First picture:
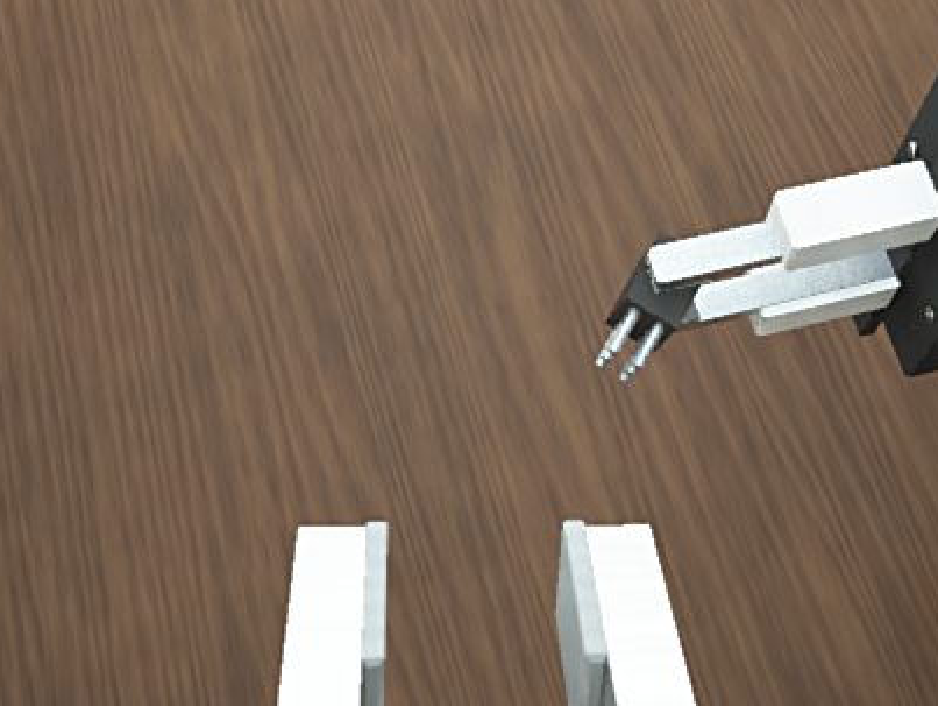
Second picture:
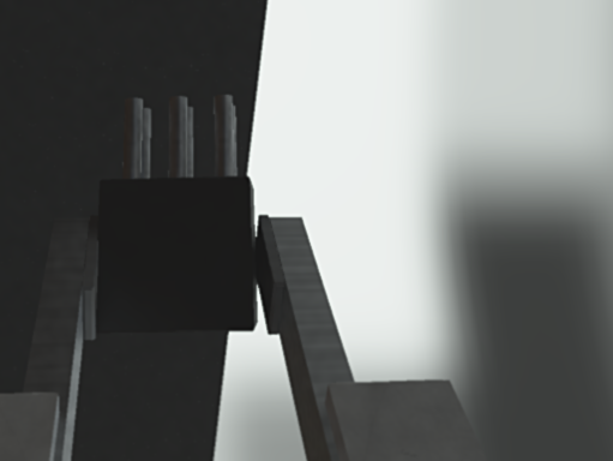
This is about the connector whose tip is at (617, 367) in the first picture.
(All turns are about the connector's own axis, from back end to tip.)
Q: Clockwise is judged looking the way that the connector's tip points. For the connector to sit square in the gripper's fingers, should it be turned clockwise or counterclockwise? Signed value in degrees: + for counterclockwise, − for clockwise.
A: -11.6
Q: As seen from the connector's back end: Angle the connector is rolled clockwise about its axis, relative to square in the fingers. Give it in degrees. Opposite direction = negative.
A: -11.6
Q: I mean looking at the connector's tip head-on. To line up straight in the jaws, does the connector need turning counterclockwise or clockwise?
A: Counterclockwise
